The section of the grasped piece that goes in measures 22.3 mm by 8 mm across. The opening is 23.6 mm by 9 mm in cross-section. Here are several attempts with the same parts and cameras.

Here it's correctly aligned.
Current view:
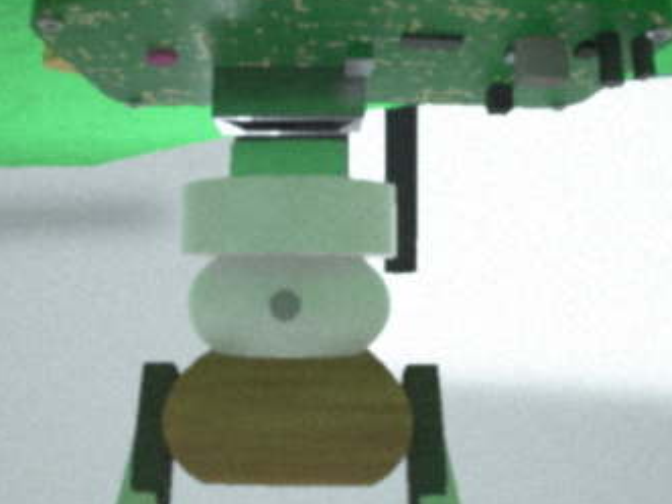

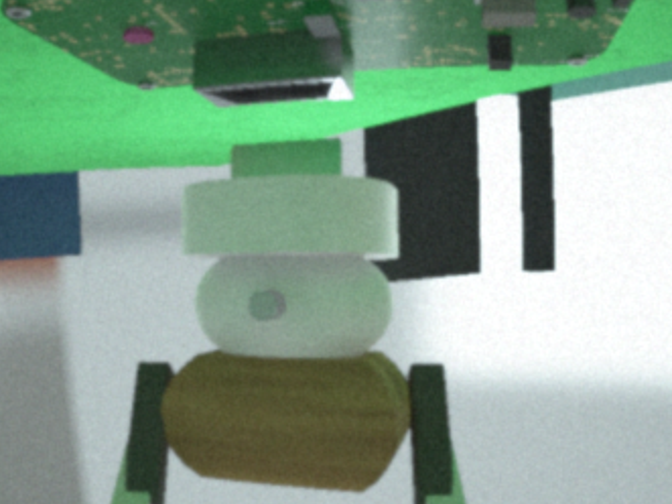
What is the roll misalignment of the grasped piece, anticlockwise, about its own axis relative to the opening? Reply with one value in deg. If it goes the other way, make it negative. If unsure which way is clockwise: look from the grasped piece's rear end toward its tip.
2
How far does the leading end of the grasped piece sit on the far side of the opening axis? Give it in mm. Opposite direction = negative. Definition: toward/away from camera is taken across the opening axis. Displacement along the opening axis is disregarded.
2.5
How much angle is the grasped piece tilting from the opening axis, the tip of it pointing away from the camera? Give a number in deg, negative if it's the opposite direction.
0
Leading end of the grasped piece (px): [291, 144]

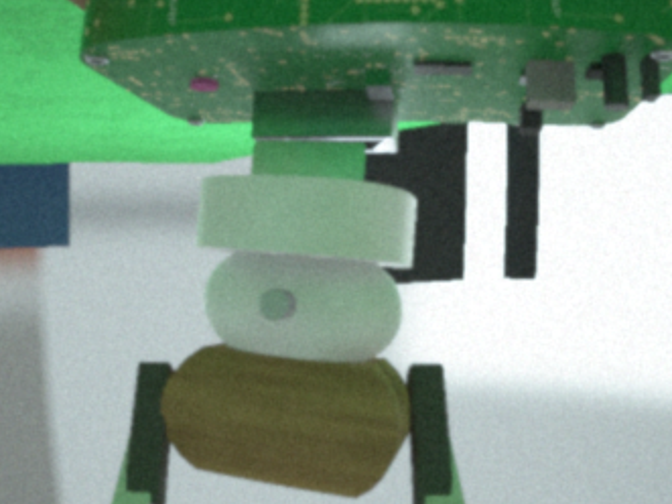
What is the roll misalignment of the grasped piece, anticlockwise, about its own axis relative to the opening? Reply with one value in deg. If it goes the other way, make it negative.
4
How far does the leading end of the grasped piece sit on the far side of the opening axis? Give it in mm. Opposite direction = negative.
-10.6
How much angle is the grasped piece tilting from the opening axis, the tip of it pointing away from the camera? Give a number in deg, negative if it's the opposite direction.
0
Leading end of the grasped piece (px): [314, 145]

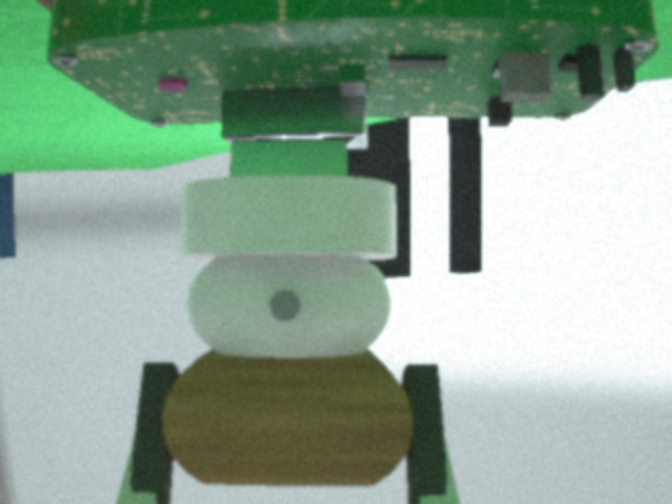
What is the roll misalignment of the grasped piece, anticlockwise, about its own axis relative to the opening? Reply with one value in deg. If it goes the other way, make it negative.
-6
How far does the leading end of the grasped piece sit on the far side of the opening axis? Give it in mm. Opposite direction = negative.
-8.8
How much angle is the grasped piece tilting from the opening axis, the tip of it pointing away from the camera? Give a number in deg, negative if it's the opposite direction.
0
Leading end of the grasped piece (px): [289, 144]
